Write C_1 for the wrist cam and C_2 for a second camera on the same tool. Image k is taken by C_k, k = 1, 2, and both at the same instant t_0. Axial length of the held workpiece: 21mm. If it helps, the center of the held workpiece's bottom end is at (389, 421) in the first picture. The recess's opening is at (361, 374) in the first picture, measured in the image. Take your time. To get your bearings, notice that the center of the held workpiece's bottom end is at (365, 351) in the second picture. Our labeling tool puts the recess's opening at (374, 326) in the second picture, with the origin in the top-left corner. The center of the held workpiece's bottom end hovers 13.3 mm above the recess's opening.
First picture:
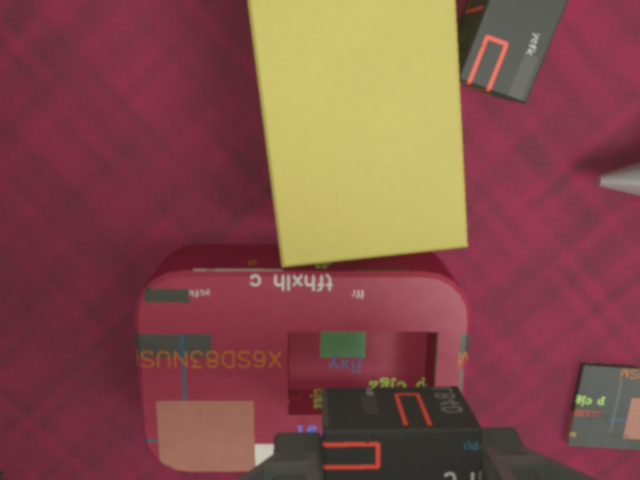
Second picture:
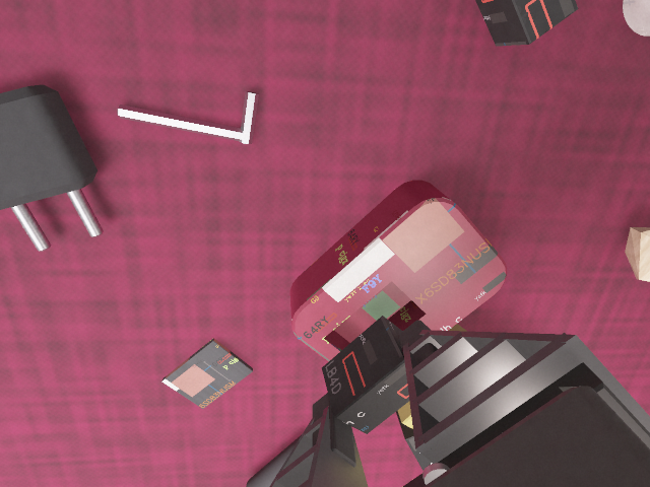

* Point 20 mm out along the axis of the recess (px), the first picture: (370, 420)
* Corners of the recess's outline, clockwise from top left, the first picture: (287, 331), (438, 331), (433, 415), (287, 415)
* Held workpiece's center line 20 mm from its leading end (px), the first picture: (402, 468)
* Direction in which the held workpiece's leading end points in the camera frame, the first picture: [-0.01, -0.15, 0.99]
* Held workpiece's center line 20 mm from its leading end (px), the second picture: (384, 398)
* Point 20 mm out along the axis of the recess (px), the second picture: (388, 362)
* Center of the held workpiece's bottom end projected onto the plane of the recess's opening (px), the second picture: (358, 327)
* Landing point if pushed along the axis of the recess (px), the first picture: (381, 390)
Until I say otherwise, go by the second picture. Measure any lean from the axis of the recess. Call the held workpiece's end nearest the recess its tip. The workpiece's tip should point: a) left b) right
b
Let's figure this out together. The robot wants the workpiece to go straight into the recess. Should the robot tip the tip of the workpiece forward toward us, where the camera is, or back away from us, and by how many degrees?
Back away from us, 6 degrees.
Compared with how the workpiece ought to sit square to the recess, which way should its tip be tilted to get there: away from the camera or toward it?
Away from the camera
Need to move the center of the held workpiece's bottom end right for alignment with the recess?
Yes
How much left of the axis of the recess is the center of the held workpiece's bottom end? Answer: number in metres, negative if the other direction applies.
0.006
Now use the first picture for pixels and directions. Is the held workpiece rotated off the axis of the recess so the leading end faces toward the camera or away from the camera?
Away
